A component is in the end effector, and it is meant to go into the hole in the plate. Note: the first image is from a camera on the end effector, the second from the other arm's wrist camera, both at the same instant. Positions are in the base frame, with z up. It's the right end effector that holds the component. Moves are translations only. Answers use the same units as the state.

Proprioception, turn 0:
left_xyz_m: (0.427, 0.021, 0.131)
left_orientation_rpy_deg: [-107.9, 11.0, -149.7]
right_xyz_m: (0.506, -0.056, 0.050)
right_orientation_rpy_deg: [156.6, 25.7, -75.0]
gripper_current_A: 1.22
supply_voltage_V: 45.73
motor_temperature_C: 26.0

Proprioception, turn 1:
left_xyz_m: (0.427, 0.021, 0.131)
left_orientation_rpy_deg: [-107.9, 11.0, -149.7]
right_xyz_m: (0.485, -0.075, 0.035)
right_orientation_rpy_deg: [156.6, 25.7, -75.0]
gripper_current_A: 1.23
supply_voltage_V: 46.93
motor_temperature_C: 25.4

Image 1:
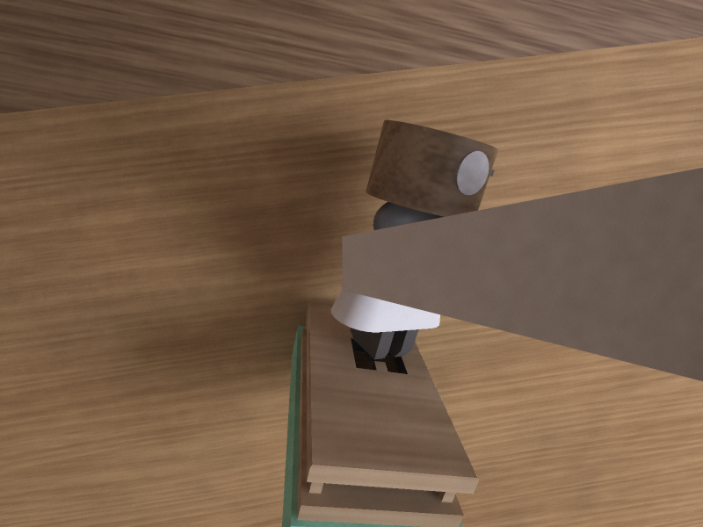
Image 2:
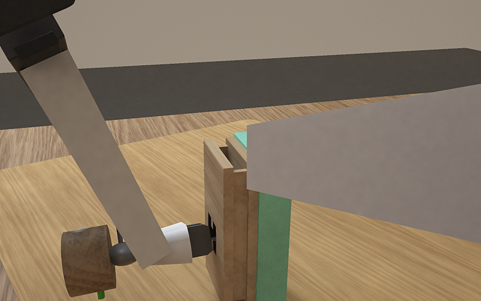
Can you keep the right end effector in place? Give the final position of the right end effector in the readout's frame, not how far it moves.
(0.485, -0.075, 0.035)
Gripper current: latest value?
1.23 A
